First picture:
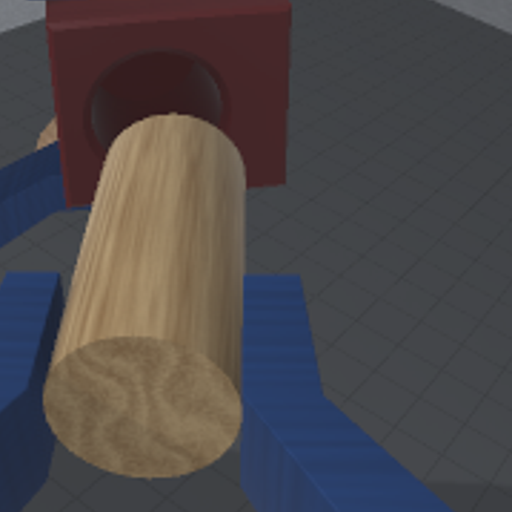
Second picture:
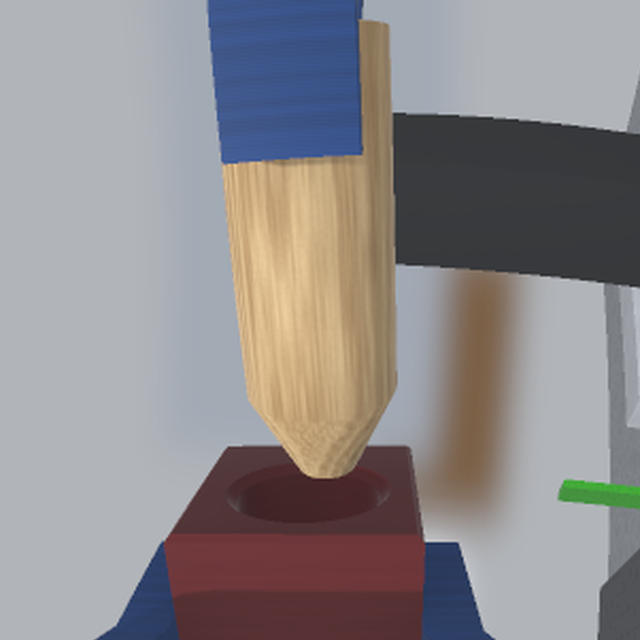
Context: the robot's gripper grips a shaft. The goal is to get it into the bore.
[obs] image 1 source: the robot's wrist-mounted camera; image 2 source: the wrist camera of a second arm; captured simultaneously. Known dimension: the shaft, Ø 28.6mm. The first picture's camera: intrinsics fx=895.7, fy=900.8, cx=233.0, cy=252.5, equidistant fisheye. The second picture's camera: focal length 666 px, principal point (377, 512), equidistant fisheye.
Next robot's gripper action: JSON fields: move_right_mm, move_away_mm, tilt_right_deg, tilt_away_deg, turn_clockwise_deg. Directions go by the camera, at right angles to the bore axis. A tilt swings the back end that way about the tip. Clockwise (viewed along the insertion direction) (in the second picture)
{"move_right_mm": -4.1, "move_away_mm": -3.9, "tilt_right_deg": 3, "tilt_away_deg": 12, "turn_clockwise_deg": 0}
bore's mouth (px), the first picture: (157, 116)
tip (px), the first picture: (180, 138)
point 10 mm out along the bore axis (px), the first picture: (163, 138)
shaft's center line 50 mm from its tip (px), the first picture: (160, 275)
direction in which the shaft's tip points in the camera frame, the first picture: [0.02, -0.57, 0.82]
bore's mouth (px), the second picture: (308, 488)
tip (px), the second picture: (327, 463)
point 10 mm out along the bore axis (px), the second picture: (306, 441)
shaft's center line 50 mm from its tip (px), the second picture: (310, 215)
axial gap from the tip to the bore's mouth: 4 mm
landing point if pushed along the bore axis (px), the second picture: (328, 481)
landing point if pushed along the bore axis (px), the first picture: (177, 130)

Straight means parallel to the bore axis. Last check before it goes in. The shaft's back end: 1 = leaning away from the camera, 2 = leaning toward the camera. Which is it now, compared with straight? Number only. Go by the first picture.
2
